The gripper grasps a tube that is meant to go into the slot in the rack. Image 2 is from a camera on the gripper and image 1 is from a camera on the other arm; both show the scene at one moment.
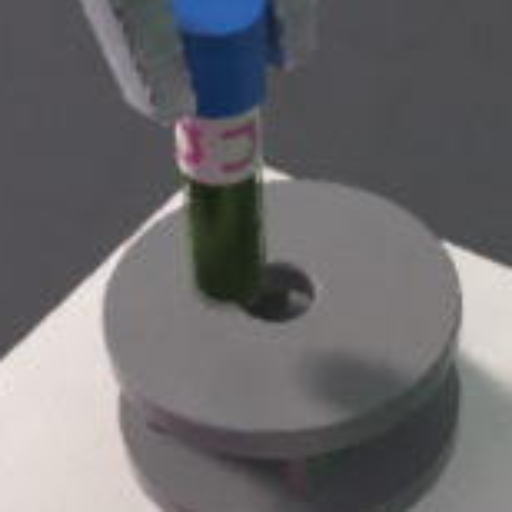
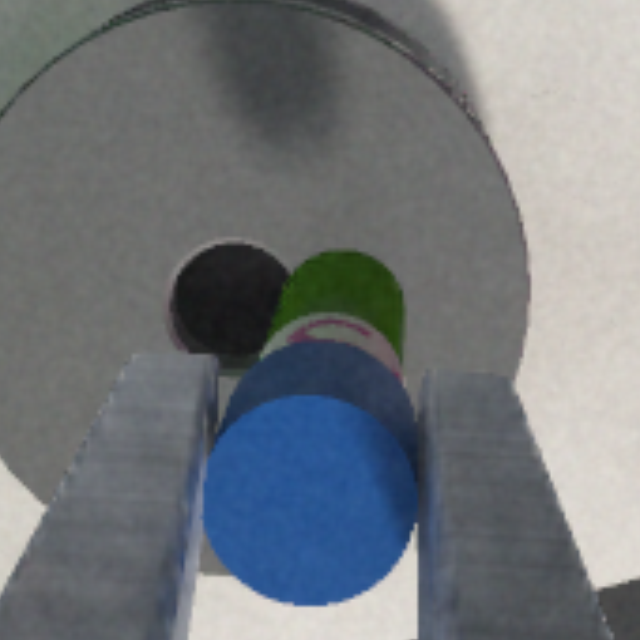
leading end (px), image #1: [228, 286]
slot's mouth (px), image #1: [277, 291]
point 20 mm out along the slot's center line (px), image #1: [268, 184]
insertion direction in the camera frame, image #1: [-0.03, 0.71, 0.70]
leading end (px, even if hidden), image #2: [342, 309]
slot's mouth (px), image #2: [234, 307]
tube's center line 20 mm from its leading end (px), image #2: [330, 378]
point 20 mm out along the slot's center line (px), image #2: [217, 372]
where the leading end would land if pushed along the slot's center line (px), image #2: [343, 284]
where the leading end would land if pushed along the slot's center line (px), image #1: [233, 331]

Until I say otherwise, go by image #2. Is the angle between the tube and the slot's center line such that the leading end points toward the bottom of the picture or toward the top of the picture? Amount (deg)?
0 deg

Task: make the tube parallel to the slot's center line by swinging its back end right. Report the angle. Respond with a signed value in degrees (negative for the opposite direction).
2

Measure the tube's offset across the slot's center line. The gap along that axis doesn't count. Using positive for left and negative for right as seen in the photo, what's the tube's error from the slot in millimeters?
-9.2 mm

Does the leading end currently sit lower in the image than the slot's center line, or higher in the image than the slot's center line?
higher

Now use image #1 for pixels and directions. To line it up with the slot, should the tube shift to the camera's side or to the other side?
the other side

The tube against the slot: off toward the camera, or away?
toward the camera
